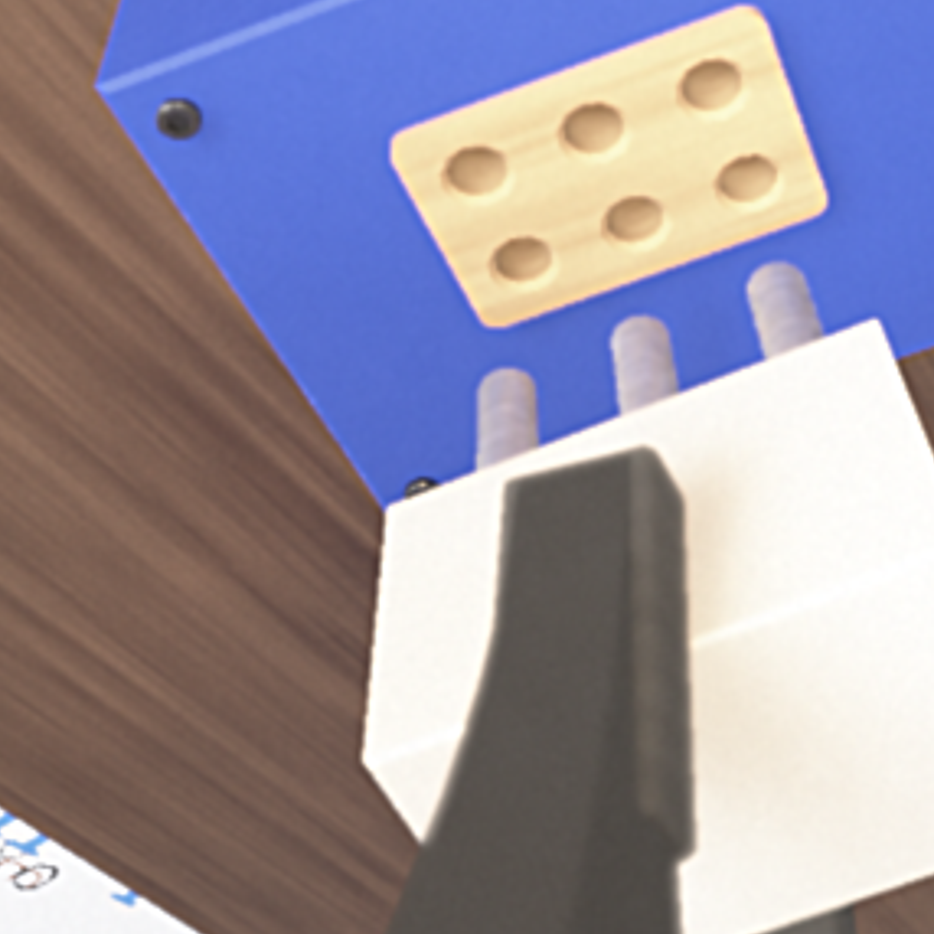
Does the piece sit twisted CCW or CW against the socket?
It sits twisted 2° CCW.
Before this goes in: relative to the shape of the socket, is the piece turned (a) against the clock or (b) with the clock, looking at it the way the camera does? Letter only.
a
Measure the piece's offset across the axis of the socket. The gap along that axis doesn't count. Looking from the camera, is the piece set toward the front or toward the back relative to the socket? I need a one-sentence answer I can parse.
It is set toward the back.
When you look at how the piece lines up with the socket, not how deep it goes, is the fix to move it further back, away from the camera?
No
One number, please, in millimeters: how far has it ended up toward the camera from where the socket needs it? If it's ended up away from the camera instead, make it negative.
-3.0 mm
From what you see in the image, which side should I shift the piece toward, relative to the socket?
The left
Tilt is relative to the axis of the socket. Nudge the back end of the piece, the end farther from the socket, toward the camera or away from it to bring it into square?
Away from it
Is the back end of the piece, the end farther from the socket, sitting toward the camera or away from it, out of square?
Toward the camera
